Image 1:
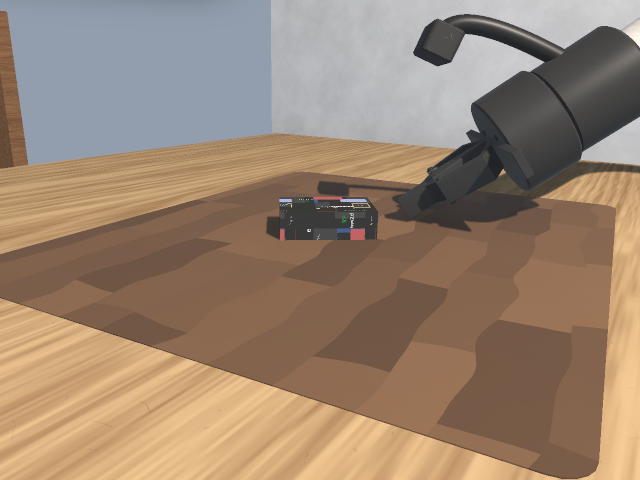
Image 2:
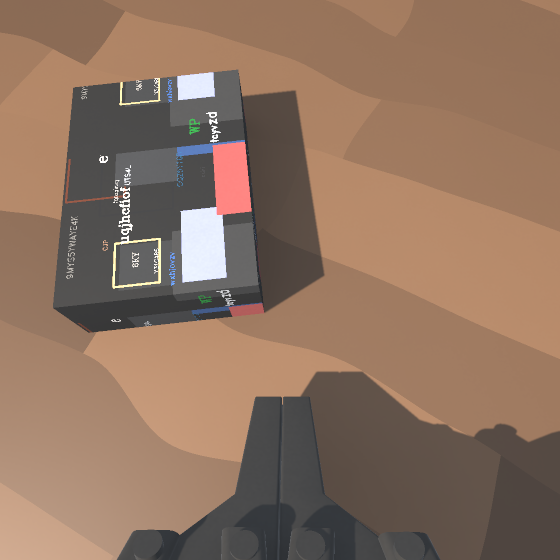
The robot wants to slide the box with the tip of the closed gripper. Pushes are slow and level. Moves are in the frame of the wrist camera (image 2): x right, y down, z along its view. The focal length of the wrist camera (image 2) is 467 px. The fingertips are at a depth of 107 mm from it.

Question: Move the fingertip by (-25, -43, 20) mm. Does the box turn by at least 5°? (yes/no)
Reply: no

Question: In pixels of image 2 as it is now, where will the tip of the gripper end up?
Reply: (189, 239)

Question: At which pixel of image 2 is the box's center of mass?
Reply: (165, 196)
